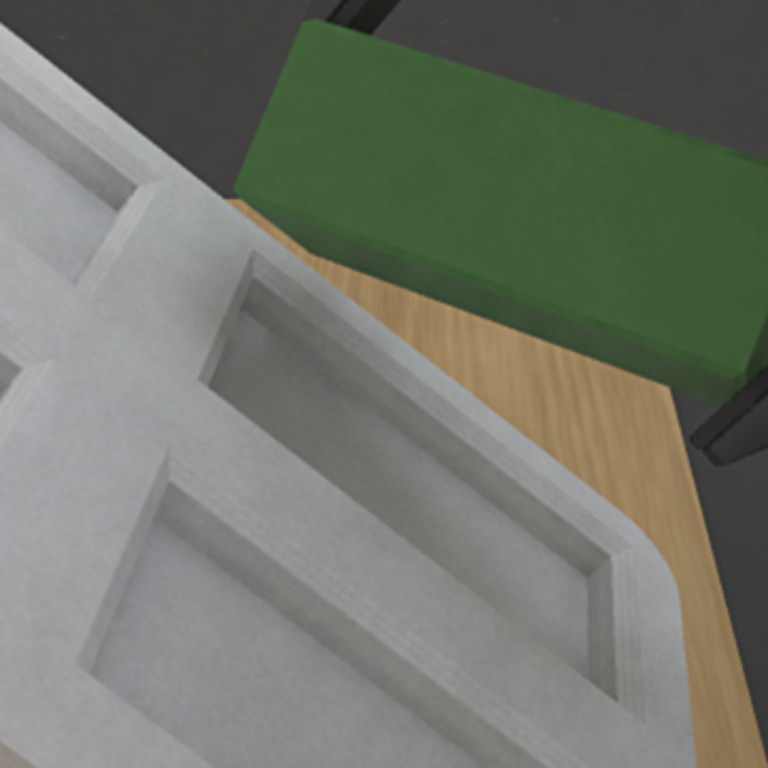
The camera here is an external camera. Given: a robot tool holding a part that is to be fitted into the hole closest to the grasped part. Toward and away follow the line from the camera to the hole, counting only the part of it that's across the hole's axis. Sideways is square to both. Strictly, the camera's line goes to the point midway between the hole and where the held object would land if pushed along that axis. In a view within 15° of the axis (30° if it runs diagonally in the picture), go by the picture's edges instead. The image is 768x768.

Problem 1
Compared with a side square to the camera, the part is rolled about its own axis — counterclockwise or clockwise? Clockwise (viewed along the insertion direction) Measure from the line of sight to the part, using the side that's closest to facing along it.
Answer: clockwise

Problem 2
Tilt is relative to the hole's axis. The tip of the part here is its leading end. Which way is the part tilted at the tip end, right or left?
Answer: Right

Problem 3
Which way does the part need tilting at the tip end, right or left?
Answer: Left

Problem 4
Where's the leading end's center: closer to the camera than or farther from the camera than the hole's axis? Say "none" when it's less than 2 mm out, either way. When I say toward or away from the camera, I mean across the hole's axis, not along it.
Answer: closer

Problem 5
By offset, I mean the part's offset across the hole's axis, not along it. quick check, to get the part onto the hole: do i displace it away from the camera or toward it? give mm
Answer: away from the camera, 5 mm

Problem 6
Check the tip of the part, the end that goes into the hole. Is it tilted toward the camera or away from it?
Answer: Toward the camera

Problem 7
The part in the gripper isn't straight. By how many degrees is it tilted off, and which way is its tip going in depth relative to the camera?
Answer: 26°, tip toward the camera

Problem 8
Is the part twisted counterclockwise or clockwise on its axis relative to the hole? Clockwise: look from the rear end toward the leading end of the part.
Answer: clockwise

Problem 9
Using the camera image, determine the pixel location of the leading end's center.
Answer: [495, 309]

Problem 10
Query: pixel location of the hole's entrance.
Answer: [436, 471]

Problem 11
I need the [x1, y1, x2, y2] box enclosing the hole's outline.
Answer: [215, 265, 630, 701]

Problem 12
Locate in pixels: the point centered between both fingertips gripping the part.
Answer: [510, 234]

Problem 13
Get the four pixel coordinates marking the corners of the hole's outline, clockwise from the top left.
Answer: [263, 265], [622, 546], [630, 701], [215, 382]

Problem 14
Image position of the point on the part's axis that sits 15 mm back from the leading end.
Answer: [546, 182]

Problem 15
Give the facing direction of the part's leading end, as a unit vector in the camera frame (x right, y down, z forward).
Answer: [-0.38, 0.92, -0.07]

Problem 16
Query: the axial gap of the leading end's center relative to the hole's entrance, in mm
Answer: 21

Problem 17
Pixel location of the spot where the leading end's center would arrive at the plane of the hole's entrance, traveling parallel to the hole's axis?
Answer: [373, 433]

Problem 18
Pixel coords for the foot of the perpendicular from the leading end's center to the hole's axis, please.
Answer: [559, 350]

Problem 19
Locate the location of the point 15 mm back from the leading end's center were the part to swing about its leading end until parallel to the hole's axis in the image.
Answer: [590, 212]
